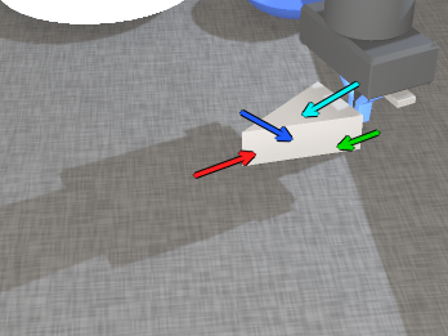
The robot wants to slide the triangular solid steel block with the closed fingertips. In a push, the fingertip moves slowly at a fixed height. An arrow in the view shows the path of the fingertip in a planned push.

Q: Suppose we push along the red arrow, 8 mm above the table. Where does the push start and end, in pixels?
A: From (195, 175) to (252, 154)

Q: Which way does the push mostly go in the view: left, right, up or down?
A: right

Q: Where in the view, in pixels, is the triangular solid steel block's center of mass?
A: (307, 125)

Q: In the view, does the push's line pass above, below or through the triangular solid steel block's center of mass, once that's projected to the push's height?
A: Through it

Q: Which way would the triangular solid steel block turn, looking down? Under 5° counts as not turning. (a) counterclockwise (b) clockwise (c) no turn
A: c
